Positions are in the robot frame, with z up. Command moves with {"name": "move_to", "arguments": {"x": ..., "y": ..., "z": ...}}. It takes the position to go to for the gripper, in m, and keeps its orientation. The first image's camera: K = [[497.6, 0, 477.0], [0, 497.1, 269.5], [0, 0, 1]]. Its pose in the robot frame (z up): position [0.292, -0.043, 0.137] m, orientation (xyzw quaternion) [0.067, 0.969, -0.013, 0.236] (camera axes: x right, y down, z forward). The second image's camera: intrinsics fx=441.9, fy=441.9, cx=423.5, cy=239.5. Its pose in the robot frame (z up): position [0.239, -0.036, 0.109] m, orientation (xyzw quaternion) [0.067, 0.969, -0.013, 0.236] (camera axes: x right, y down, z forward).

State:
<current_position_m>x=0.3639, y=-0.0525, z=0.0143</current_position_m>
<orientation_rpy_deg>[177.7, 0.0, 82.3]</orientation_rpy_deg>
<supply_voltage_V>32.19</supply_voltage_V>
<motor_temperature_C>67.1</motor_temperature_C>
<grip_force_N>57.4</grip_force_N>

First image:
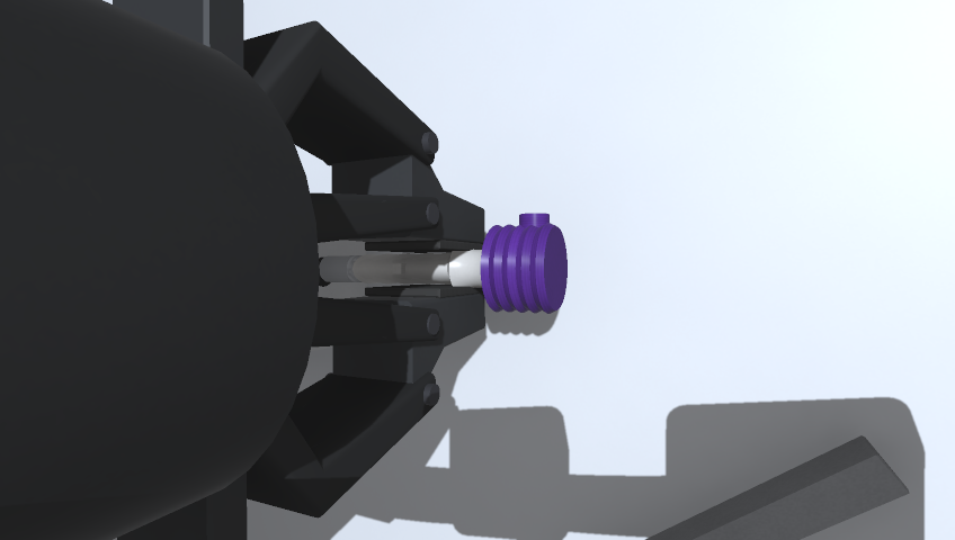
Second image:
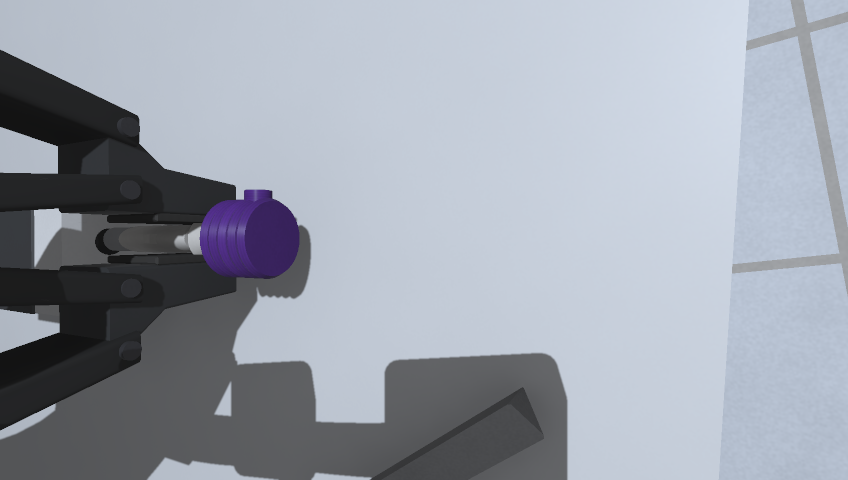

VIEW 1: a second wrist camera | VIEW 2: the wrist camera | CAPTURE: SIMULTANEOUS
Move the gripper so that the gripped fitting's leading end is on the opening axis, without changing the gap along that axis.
{"name": "move_to", "arguments": {"x": 0.3640, "y": -0.0517, "z": 0.0158}}
